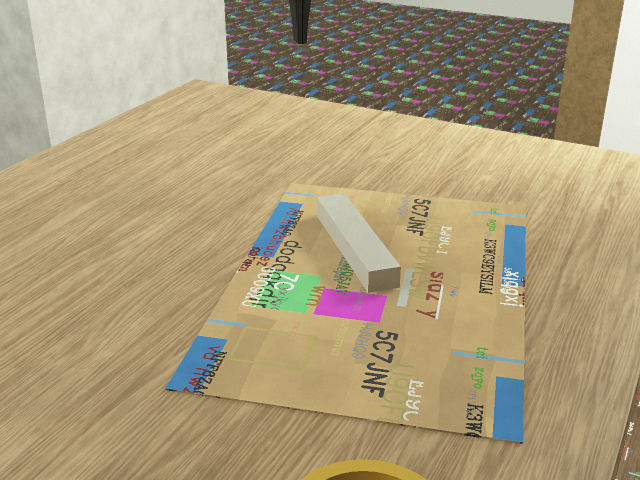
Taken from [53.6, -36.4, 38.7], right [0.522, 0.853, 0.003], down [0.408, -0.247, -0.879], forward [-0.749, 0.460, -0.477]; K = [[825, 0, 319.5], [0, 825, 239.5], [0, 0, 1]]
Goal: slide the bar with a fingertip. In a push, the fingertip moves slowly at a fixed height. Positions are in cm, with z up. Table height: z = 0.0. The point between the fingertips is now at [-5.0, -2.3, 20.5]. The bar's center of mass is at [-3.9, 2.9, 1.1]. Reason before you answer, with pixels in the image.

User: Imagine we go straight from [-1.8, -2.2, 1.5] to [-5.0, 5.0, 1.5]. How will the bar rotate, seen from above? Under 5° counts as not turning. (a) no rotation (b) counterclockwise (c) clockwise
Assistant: Center of mass: [355, 239]
Path: [321, 257] to [366, 225]
Looking along the push, its line passes 0.2 cm left of the center of mass.
That leaves almost no lever to turn it.
Answer: a
